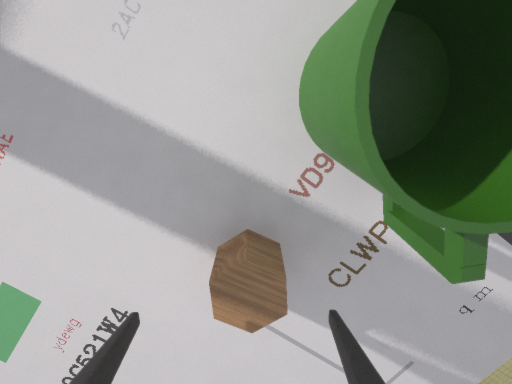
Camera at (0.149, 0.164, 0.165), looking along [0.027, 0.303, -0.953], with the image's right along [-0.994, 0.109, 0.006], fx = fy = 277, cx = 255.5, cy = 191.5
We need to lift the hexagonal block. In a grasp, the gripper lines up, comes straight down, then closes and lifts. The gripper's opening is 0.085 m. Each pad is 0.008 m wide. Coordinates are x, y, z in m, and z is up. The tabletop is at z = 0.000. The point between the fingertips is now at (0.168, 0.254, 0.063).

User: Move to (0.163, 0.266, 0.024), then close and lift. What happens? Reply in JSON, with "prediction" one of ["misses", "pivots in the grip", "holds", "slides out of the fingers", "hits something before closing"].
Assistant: {"prediction": "holds"}
